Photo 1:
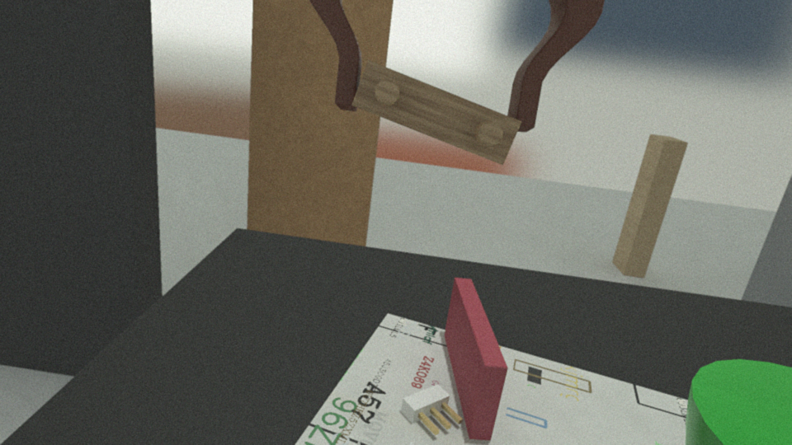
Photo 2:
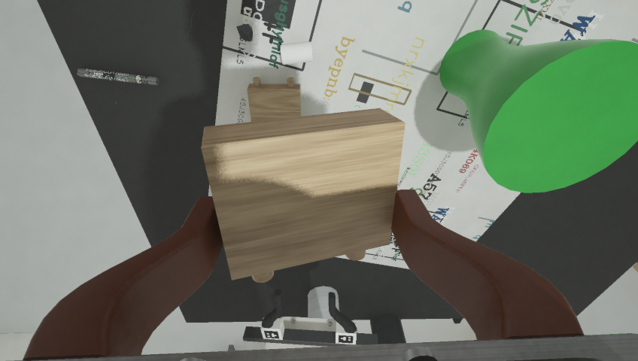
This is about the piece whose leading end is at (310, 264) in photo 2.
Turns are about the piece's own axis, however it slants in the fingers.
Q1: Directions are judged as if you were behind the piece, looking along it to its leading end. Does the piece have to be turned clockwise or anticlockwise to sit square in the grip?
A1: clockwise
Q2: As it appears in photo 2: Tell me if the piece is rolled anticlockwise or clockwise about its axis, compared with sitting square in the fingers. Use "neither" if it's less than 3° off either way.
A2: anticlockwise
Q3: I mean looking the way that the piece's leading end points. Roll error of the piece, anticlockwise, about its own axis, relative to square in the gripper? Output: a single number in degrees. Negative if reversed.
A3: 14
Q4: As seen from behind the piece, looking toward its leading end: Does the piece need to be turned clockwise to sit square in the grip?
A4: yes
